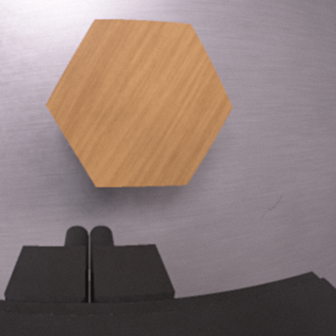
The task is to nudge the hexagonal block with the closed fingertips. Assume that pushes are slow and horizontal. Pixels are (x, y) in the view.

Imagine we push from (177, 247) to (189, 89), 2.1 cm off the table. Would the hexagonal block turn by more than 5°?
Yes
